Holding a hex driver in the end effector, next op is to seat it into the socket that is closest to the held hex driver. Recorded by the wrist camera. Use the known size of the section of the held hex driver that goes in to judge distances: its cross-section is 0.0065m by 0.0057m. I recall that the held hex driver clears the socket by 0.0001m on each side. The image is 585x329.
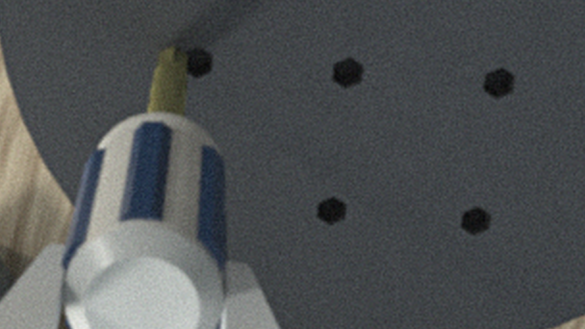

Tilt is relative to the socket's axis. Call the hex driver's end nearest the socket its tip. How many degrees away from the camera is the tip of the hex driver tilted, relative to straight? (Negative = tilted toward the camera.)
3°
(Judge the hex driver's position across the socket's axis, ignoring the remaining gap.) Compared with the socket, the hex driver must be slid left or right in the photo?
Right
